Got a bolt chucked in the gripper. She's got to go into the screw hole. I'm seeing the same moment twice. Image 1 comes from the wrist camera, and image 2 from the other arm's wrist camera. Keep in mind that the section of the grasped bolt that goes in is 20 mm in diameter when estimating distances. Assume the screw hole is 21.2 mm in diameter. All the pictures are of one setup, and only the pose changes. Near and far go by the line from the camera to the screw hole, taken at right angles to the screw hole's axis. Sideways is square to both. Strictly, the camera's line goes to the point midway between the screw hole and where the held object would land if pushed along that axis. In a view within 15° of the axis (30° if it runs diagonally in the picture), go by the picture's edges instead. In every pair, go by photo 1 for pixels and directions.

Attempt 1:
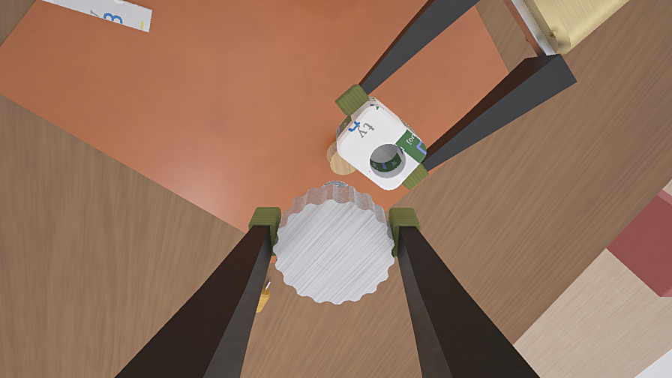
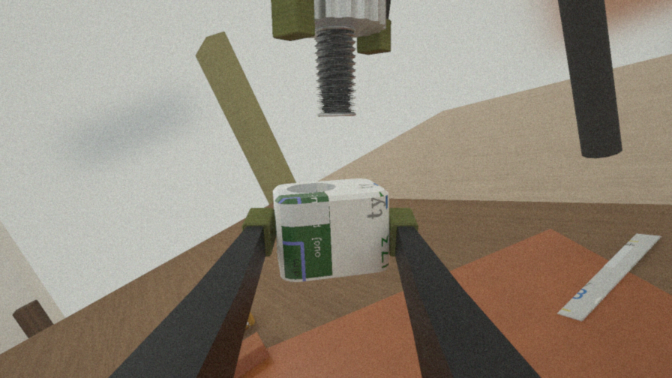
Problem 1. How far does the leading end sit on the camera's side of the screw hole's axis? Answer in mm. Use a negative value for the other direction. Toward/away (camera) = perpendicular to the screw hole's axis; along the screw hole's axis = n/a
-2.5

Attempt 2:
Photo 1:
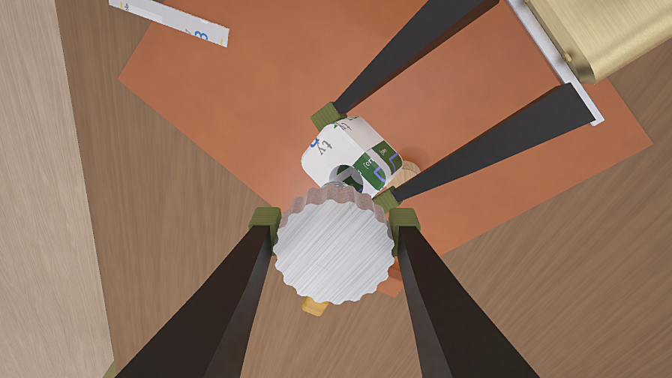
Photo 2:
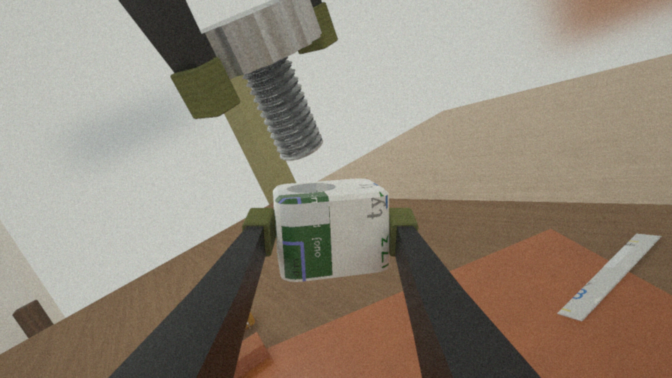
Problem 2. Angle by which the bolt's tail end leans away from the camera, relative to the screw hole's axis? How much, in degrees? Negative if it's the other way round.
-18

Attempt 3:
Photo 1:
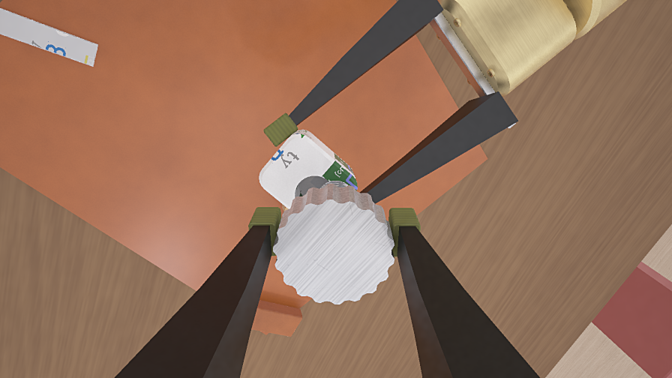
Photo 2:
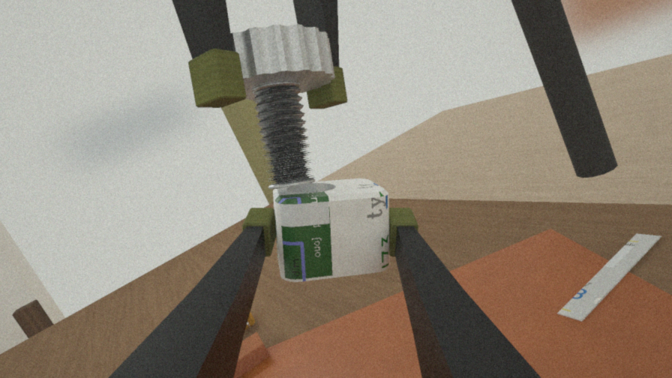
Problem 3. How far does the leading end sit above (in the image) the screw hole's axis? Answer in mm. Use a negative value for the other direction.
-0.4
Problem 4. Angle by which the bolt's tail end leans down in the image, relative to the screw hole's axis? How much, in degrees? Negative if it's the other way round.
10

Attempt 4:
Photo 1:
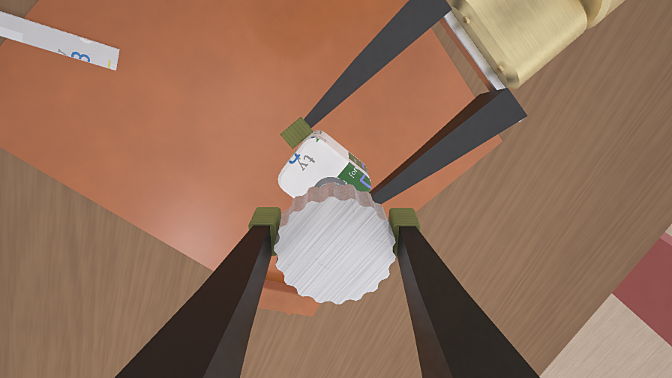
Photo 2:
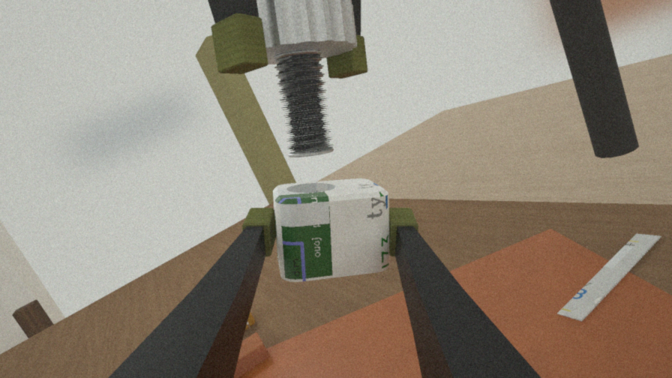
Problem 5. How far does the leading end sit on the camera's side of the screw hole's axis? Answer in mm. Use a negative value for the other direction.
2.3
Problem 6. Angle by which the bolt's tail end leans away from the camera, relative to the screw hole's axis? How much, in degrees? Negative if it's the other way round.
4

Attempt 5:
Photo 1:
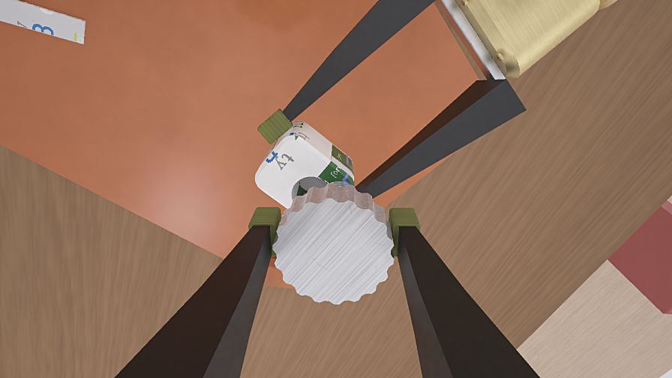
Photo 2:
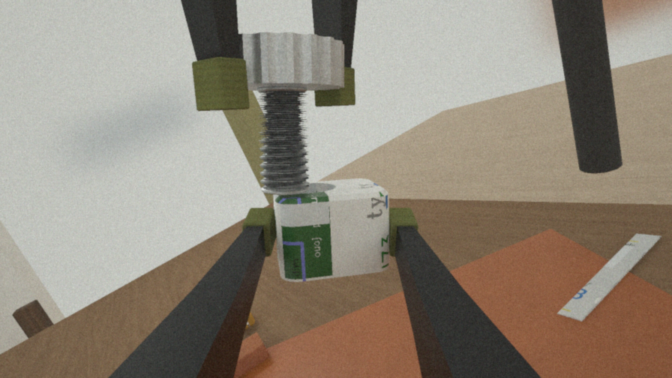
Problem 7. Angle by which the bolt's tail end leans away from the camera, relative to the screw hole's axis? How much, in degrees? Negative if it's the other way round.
-1
